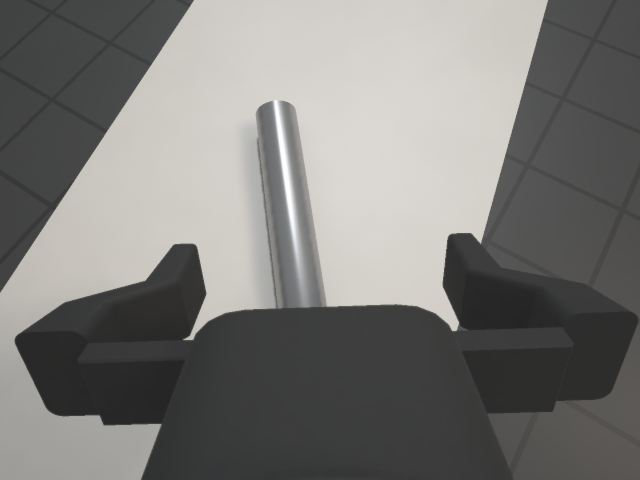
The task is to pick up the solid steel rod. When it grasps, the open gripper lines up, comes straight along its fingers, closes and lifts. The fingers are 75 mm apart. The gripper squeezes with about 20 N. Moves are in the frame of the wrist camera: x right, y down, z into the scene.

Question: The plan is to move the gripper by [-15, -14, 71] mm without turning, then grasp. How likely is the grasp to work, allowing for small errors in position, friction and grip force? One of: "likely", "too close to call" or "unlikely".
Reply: likely

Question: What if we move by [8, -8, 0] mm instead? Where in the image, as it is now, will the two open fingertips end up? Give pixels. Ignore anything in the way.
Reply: [226, 246] and [470, 236]

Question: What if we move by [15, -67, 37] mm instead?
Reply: [264, 95] and [455, 86]

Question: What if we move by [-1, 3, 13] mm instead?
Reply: [210, 276] and [432, 268]

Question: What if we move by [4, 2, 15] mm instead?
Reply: [226, 273] and [444, 265]
